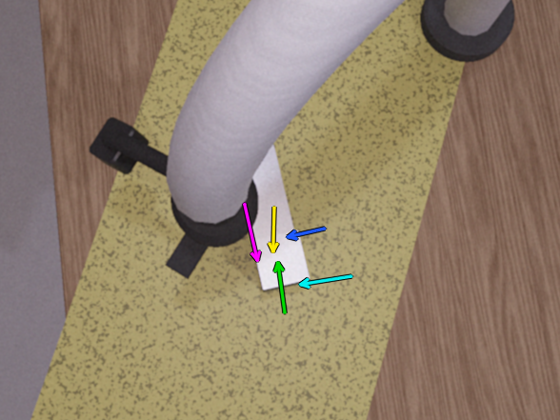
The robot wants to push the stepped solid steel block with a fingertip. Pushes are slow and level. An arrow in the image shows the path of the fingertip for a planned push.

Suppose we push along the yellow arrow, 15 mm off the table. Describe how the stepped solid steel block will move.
It slides along with almost no turn.
